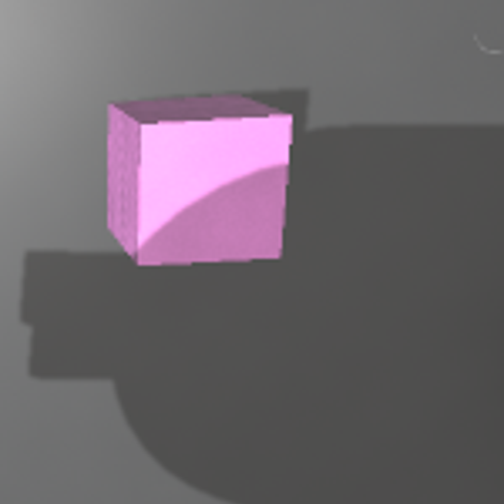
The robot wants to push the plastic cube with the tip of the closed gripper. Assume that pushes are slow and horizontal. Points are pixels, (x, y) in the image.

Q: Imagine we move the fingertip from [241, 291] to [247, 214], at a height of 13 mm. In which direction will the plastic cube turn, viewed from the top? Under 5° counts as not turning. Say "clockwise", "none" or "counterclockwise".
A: counterclockwise
